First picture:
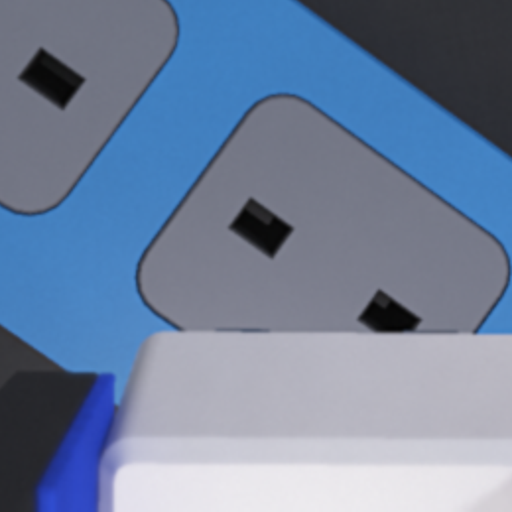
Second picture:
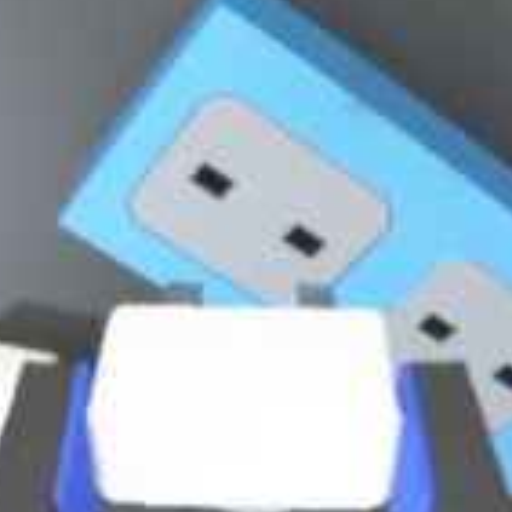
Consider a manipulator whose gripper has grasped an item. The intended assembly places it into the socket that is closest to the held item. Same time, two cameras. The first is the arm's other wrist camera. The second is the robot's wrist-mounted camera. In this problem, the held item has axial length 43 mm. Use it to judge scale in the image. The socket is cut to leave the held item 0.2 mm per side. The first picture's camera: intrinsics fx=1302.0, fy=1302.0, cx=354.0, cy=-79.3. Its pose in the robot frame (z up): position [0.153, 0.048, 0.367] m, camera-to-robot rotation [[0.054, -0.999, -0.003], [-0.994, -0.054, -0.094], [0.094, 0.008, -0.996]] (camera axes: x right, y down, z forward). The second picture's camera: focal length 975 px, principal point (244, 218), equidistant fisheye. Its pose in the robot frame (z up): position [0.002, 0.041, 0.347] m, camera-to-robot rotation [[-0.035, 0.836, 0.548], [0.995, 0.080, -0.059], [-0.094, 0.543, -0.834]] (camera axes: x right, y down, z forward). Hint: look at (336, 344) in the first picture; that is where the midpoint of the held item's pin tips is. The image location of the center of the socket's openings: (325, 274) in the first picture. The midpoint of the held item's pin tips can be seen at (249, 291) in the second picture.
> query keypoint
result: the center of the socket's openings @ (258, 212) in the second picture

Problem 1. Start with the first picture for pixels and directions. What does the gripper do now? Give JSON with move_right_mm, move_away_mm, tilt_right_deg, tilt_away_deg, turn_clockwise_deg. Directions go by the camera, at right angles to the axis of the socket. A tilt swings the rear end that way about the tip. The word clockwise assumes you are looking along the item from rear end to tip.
{"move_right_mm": 0.8, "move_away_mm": -0.7, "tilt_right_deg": 5, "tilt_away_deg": -3, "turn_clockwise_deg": 36}
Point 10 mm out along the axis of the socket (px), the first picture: (331, 295)
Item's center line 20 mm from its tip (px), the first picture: (339, 425)
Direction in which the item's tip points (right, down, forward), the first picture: [-0.03, -0.09, 1.00]
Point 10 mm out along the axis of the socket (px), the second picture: (254, 241)
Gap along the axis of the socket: 27 mm
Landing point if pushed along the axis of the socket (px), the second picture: (262, 208)
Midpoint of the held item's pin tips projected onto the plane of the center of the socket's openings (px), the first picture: (321, 280)
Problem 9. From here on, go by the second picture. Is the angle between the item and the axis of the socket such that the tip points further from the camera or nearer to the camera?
Further
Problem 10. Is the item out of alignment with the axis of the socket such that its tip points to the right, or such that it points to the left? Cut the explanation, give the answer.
Left
